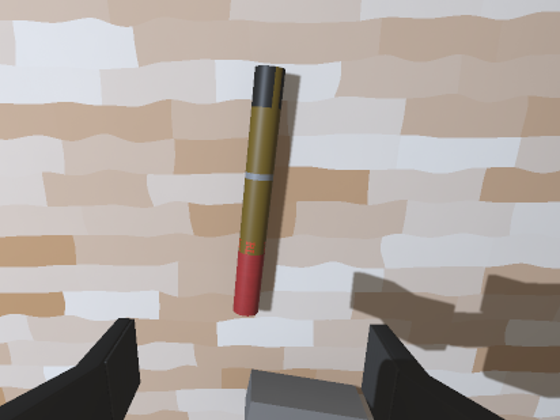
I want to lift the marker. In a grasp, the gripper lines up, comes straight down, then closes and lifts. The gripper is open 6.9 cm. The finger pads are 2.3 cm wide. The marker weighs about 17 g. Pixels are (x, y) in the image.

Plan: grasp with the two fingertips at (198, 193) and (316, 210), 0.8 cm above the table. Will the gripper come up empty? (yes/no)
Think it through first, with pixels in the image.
Way in: clear.
The fingers overlap it by 0.8 cm from their tips.
Width at the pads: 1.6 cm
Once gripped, the pads press on it head-on.
Weight: about 17 g
Center of mass: (256, 202), 0.1 cm horizontally from the middle of where it's gripped
The pads can hold that.
Answer: no
